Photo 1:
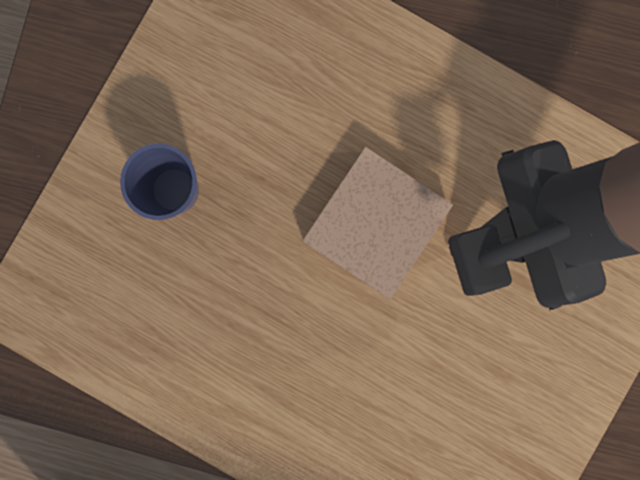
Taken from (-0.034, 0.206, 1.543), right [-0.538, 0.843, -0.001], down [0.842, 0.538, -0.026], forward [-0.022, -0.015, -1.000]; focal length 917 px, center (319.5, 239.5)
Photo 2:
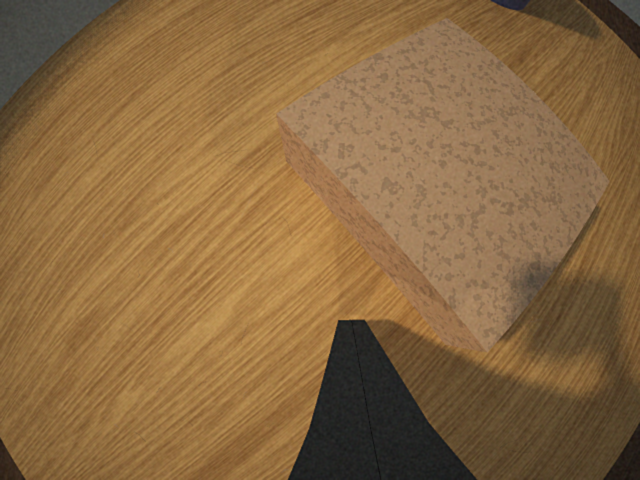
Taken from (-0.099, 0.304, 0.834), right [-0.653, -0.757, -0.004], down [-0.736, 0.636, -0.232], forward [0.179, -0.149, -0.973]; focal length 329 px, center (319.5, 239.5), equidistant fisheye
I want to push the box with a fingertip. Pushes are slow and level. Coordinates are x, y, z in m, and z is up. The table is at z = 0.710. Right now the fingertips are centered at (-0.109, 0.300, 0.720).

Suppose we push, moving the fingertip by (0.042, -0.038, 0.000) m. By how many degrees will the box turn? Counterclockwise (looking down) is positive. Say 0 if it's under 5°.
-19

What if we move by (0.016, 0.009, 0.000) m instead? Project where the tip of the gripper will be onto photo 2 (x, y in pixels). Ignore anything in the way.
(301, 314)

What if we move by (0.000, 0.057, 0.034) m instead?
(196, 465)
